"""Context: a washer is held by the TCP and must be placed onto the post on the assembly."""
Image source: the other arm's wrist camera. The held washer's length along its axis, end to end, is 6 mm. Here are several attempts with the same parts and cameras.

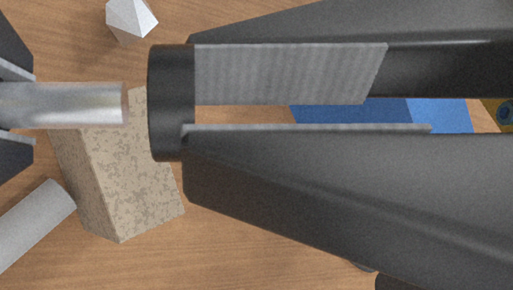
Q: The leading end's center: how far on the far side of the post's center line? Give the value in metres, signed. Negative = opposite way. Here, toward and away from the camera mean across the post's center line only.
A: 0.0000

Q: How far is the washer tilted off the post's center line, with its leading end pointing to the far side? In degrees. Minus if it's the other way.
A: 0

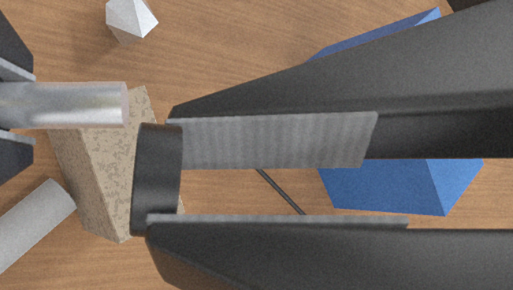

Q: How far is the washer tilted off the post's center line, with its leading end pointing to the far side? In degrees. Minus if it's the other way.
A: -6

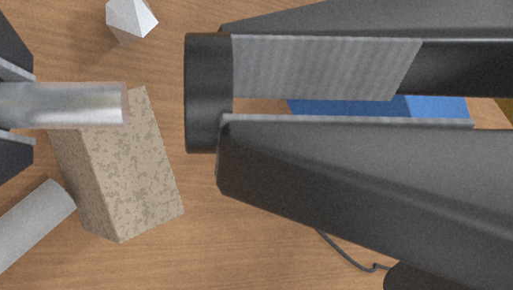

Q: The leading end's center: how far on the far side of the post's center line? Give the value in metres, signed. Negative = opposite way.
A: -0.0009

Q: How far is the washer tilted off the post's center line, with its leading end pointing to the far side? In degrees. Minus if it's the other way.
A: 0

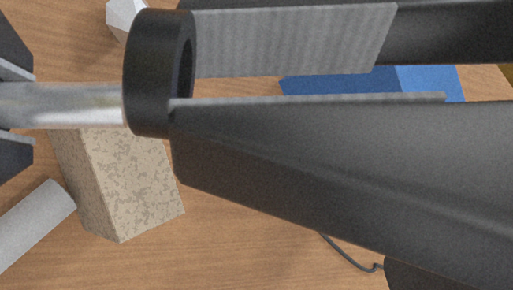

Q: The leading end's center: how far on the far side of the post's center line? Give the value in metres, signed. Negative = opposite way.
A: -0.0028

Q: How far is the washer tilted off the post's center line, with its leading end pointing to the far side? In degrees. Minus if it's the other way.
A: 9

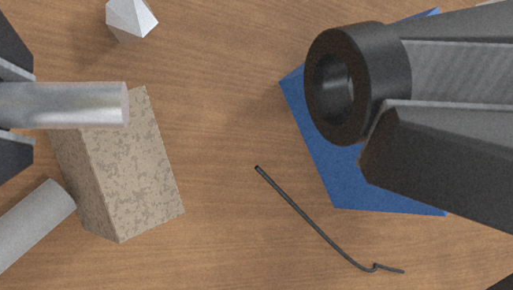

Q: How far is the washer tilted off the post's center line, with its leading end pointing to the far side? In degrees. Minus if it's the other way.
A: -13

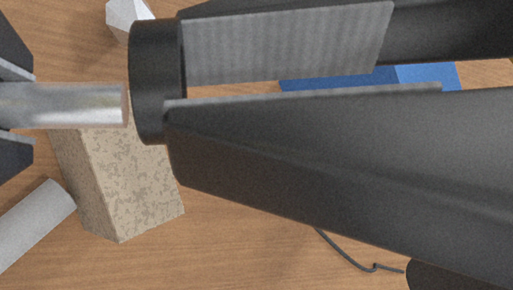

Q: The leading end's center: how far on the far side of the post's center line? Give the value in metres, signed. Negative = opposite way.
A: -0.0021

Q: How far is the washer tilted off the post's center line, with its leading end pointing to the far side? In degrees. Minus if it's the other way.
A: 2

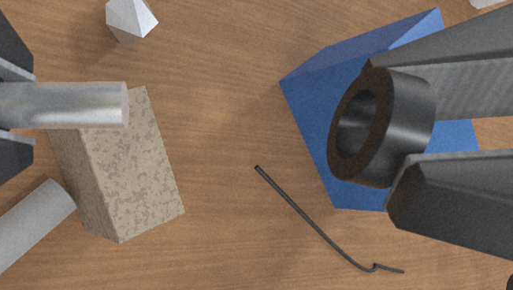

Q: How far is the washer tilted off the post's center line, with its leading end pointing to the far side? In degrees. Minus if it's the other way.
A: -4

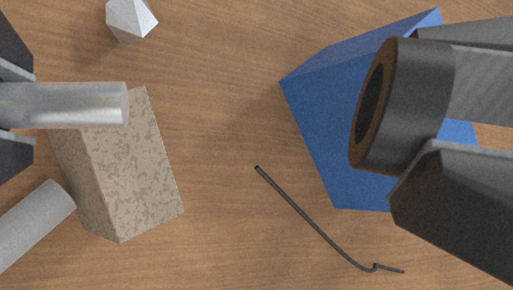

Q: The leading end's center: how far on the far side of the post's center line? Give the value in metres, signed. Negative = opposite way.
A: -0.0063

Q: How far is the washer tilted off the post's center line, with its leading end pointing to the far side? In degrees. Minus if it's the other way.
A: 12
